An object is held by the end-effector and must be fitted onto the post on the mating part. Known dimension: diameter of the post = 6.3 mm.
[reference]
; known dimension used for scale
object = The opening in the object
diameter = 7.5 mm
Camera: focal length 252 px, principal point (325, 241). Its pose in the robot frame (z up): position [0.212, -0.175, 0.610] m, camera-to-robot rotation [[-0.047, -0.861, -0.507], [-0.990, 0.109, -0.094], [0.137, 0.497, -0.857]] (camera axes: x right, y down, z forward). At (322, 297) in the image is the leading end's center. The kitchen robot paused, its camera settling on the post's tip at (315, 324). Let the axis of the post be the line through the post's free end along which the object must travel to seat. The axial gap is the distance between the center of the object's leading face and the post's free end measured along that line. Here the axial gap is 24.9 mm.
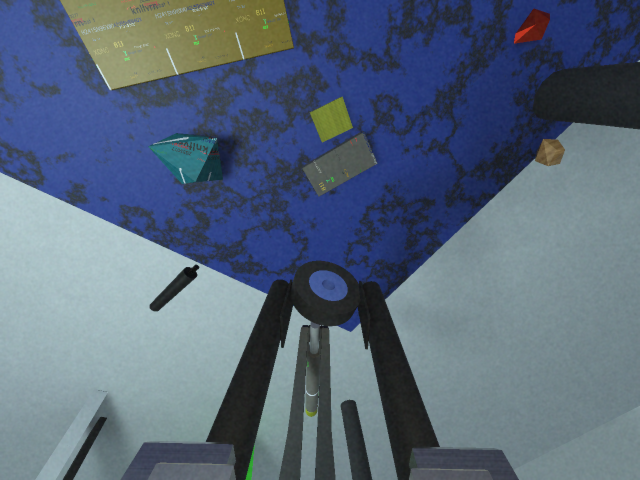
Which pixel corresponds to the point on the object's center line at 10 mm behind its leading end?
(328, 286)
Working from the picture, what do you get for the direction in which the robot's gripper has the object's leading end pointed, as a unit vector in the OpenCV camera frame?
[-0.29, 0.77, 0.57]
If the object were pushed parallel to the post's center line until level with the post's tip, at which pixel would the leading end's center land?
(321, 324)
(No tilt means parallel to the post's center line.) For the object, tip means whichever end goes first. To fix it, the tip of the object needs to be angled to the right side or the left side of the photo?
It needs to be angled to the right side.
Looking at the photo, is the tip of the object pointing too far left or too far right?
It's pointing too far left.
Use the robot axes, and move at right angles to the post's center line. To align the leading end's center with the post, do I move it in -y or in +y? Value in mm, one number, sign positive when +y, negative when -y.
3.6
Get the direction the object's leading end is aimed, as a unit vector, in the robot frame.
[-0.94, 0.32, -0.14]
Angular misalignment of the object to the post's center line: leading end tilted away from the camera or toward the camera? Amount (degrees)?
away, 1°
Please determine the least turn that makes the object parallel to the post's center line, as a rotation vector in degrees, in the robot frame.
[-1, 3, 14]
